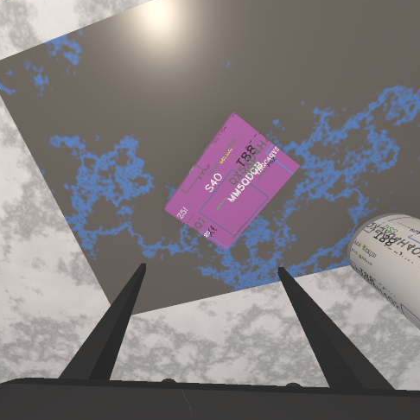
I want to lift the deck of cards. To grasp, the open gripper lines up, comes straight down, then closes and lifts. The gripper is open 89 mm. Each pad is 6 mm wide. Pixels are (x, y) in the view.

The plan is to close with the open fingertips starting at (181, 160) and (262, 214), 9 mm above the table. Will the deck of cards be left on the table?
No.
